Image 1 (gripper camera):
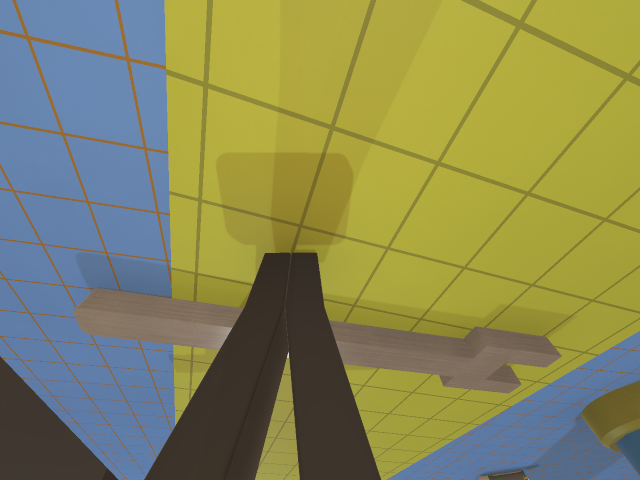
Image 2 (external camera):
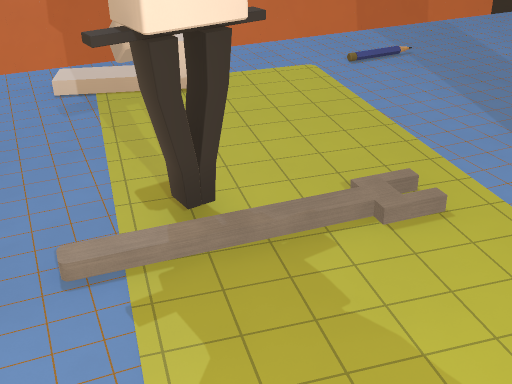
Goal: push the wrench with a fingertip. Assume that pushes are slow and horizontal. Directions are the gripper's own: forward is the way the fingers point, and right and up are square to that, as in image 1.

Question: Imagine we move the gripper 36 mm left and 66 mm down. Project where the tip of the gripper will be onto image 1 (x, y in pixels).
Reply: (235, 363)

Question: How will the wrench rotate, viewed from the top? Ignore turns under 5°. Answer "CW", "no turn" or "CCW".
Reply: CCW
